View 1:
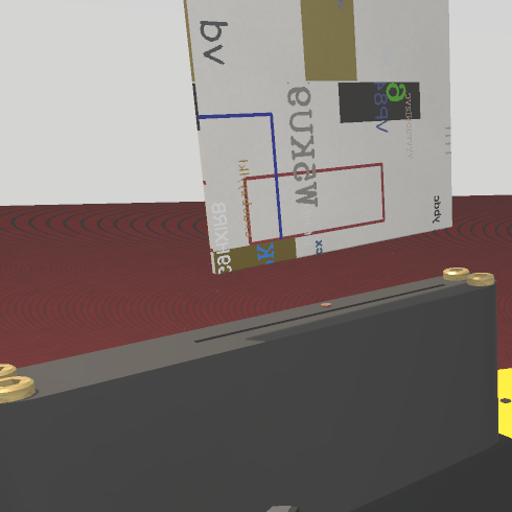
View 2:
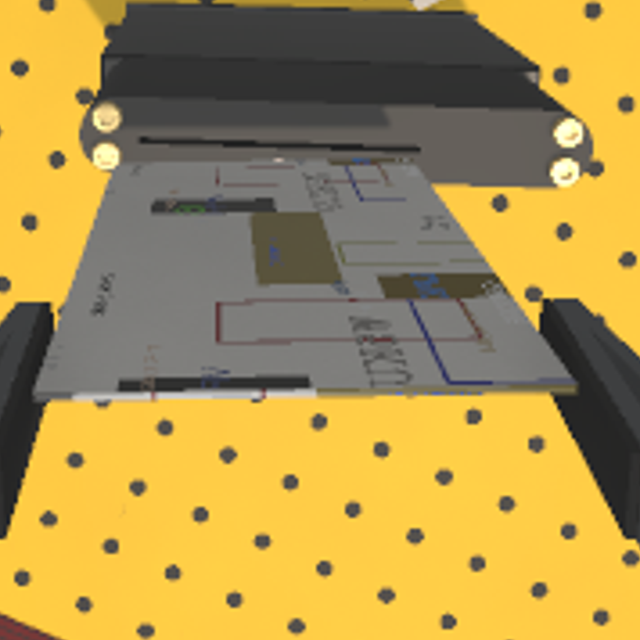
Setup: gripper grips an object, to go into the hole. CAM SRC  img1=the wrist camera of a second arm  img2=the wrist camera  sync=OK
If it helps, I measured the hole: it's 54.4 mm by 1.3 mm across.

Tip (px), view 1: [348, 247]
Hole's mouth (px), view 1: [336, 309]
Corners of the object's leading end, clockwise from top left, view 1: [220, 272], [444, 227], [447, 228], [223, 273]
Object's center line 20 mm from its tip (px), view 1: [342, 139]
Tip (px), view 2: [262, 162]
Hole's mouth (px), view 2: [279, 145]
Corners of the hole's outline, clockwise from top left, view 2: [144, 137], [415, 146], [415, 152], [144, 143]
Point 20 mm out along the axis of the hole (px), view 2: [284, 178]
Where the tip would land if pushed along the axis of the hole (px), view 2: [260, 144]
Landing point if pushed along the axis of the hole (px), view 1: [352, 305]
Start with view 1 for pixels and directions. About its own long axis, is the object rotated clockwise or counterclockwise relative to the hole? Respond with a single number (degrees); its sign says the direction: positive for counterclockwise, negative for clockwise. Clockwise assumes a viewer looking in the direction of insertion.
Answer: 2.8
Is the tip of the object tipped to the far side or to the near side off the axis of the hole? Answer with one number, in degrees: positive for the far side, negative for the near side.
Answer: 2.5
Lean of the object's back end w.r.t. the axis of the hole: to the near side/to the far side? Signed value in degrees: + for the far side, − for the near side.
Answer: -2.5
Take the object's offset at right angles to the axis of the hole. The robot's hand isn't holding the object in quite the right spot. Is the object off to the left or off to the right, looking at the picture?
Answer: It's off to the right.
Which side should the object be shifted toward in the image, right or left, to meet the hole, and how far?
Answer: Left, 3.0 mm
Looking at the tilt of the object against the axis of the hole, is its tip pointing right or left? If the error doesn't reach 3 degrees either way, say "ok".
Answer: ok
